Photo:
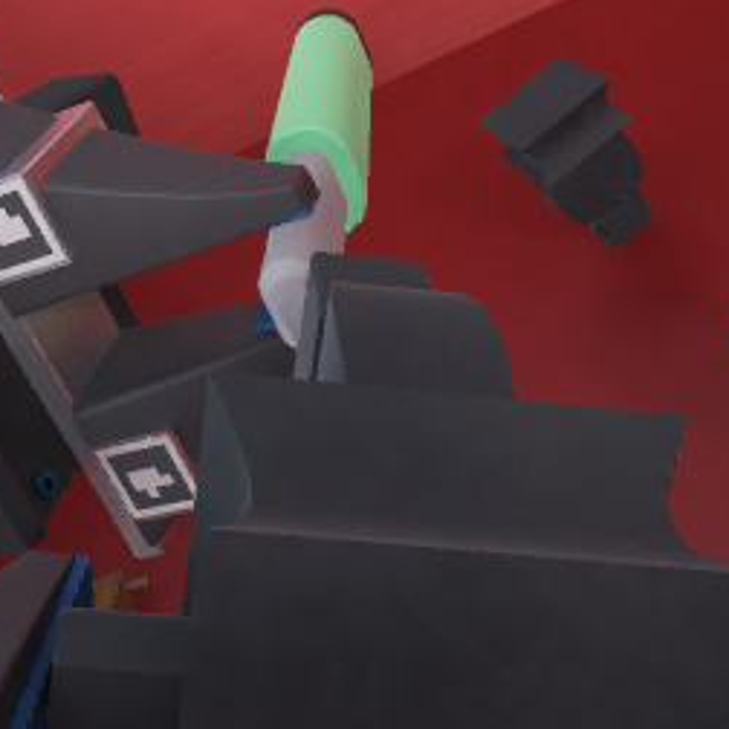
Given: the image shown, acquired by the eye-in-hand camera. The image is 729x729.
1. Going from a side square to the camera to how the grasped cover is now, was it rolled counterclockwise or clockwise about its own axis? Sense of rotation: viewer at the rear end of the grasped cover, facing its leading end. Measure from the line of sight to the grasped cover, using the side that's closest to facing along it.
Clockwise

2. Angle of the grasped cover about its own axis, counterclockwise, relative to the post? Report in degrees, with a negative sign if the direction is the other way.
-30

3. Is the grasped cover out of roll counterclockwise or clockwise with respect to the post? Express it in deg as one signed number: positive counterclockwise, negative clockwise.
-30

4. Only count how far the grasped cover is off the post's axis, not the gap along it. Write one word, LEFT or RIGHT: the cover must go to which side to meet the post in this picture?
LEFT

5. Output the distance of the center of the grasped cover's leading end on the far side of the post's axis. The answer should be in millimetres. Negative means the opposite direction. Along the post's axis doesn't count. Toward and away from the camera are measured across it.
-9

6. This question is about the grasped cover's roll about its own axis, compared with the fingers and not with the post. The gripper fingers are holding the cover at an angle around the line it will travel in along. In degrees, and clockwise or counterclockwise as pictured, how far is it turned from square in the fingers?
6 degrees, clockwise

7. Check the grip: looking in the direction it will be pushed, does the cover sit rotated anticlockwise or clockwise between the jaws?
It sits rotated clockwise between the jaws.

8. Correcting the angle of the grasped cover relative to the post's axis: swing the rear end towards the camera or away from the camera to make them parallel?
Away

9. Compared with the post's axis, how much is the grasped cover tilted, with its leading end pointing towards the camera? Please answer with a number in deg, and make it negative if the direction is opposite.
-3

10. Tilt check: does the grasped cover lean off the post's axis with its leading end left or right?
Left

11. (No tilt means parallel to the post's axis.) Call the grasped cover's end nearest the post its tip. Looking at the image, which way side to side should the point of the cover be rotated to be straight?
Right
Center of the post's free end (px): [298, 312]
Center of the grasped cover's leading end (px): [356, 332]
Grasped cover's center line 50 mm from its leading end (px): [411, 606]
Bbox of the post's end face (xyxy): [272, 277, 323, 347]
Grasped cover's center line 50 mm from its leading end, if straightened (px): [344, 628]
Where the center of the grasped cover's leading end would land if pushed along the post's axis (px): [359, 265]
